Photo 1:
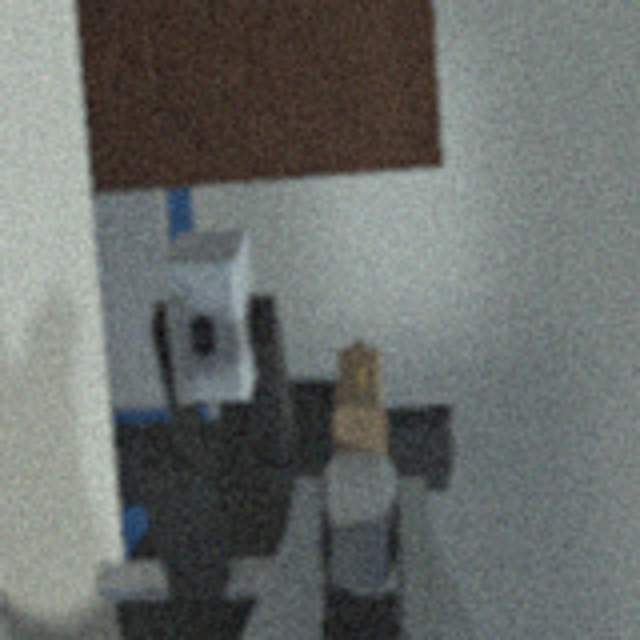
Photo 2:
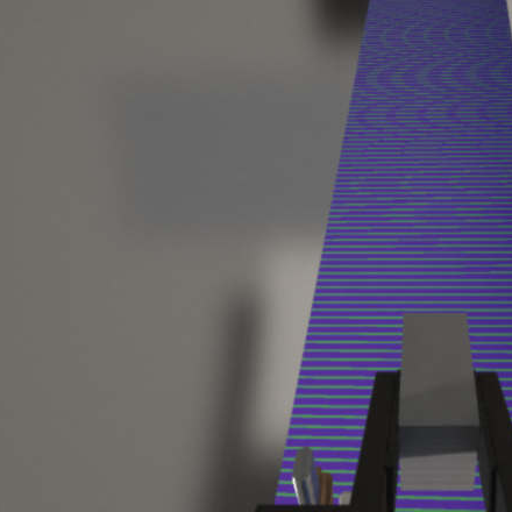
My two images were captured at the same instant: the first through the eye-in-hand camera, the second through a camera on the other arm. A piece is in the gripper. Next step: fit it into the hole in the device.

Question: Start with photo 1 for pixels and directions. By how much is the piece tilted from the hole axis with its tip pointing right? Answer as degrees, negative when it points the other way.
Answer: -1

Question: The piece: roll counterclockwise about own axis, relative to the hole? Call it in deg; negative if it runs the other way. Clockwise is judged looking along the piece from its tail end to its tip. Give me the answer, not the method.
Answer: -3

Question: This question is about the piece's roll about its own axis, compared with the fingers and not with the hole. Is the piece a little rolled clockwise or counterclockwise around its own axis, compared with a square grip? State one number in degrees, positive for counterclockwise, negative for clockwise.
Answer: 0

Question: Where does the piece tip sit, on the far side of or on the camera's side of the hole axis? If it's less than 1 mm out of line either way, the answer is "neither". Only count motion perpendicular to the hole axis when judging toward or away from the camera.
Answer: Camera's side

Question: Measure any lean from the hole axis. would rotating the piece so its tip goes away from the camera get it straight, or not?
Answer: no

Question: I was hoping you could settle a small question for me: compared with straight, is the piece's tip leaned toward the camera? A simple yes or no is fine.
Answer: No
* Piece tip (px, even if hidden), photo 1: (360, 359)
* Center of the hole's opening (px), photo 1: (202, 337)
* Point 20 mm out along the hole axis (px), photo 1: (188, 377)
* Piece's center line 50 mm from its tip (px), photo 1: (360, 461)
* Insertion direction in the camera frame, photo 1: [0.03, -0.46, 0.89]
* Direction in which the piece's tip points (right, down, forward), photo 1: [0.00, -0.39, 0.92]
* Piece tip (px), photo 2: (302, 463)
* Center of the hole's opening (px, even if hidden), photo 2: (437, 429)
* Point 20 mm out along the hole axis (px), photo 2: (436, 478)
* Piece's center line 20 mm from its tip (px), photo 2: (311, 501)
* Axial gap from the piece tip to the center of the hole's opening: 11 mm
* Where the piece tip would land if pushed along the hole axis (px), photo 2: (296, 435)
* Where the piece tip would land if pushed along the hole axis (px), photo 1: (361, 337)
